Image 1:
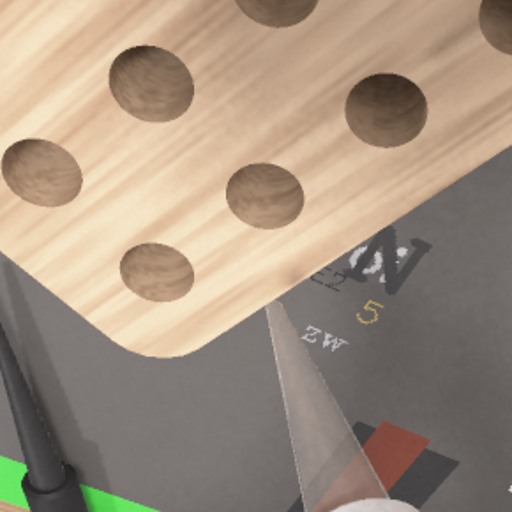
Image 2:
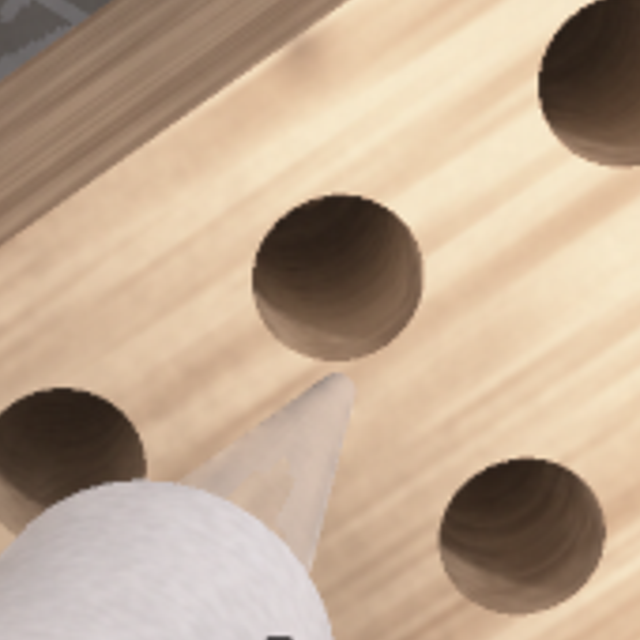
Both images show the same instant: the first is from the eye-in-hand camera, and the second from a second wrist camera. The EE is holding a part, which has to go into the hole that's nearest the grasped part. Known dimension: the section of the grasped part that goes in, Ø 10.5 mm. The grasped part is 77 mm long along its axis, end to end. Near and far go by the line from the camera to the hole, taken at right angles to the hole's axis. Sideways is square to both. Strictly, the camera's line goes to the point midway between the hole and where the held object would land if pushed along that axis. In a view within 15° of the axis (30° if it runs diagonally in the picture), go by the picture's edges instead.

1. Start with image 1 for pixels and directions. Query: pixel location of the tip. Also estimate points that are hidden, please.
[273, 306]
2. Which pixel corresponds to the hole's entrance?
[265, 196]
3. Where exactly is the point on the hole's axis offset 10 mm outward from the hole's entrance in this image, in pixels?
[260, 239]
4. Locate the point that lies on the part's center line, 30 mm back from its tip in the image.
[333, 470]
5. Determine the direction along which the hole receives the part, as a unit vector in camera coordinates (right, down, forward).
[0.00, -0.76, 0.65]
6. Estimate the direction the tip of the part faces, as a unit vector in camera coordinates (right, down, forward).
[-0.29, -0.74, 0.61]
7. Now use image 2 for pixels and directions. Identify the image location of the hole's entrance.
[338, 278]
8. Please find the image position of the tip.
[337, 390]
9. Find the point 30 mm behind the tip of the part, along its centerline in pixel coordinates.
[218, 562]
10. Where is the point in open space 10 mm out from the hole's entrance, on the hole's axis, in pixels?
[356, 320]
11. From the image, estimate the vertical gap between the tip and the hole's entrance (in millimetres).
24.4 mm
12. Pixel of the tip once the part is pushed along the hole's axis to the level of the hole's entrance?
[294, 279]
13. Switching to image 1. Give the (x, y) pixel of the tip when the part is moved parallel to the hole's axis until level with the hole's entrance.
[284, 196]
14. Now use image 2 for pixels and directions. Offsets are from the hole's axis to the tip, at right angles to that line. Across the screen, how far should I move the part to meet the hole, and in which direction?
2.6 mm to the right
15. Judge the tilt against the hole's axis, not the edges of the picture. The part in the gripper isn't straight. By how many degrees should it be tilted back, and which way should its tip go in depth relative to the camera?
8°, tip toward the camera
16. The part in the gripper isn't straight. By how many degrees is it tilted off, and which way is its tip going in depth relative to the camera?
8°, tip away from the camera
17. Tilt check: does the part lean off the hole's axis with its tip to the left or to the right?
Right
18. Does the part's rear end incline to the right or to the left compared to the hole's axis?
Left
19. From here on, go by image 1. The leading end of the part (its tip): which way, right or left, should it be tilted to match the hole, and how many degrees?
Right, 17°
